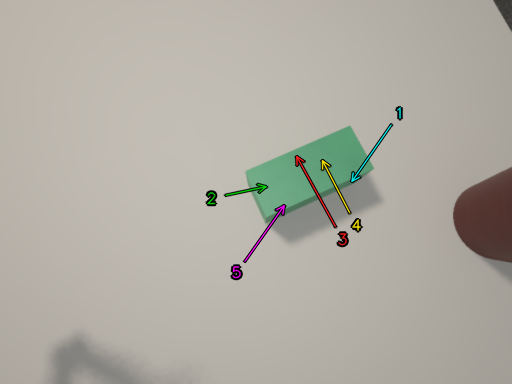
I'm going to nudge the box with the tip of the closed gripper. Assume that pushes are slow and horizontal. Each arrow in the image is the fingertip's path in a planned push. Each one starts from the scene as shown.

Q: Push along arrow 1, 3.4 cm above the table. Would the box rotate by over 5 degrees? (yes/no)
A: yes

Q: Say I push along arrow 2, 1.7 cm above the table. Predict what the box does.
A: It slides along with almost no turn.
